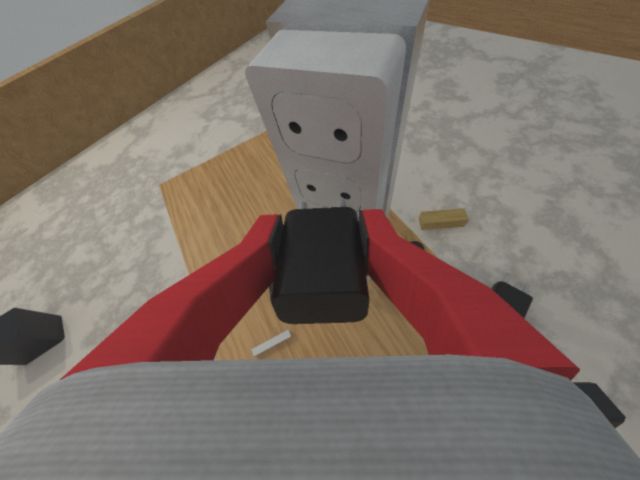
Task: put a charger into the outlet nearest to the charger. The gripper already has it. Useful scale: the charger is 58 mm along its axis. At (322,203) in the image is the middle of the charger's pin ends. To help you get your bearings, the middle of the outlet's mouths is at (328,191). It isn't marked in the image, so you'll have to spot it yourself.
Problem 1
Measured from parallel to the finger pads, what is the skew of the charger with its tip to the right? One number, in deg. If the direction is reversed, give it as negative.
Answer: 0
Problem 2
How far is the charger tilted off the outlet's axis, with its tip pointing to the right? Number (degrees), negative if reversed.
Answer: -15
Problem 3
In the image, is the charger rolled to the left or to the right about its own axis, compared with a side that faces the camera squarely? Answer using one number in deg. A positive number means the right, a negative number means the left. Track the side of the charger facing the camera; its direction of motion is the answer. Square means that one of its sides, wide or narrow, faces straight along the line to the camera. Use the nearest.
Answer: -5
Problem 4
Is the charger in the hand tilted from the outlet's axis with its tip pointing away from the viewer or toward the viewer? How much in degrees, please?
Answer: 25 degrees away
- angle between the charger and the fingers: 13 degrees
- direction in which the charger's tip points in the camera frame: [0.00, -0.72, 0.70]
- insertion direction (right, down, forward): [0.36, -0.84, 0.39]
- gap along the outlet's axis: 7.9 mm
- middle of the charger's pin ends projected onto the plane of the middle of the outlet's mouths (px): (327,191)
